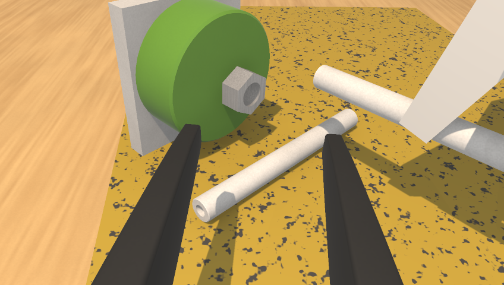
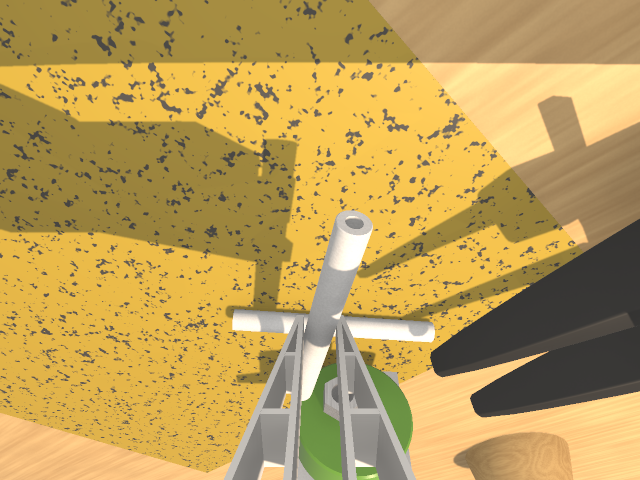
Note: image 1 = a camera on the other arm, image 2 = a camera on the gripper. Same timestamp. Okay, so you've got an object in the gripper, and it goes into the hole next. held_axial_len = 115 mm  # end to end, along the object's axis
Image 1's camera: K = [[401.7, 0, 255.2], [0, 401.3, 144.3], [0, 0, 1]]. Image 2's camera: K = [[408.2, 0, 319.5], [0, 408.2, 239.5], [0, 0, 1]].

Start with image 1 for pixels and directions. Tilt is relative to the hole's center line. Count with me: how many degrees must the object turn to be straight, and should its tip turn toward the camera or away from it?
7 degrees, toward the camera.

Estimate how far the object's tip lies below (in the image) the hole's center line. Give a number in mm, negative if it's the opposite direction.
-21.6

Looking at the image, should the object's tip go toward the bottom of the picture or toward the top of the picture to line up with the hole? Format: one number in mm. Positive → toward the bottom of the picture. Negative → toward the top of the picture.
21.6

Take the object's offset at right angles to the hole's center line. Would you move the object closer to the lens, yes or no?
Yes

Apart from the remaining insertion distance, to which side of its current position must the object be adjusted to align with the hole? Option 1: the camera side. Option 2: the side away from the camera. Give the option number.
1
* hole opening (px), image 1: [252, 94]
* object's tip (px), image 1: [321, 76]
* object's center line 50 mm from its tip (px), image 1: [415, 116]
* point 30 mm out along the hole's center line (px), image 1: [300, 118]
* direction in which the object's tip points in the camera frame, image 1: [-0.66, -0.43, 0.61]
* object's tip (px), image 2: [300, 389]
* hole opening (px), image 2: [342, 393]
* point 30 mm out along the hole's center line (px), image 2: [348, 364]
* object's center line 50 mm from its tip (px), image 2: [317, 336]
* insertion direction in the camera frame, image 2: [-0.07, 0.74, 0.67]
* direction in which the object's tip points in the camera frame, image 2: [-0.17, 0.70, 0.70]
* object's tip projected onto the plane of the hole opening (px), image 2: [299, 410]
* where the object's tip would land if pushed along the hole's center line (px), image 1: [284, 61]

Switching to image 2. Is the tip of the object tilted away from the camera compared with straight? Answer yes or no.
yes

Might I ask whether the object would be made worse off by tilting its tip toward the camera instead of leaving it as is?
No
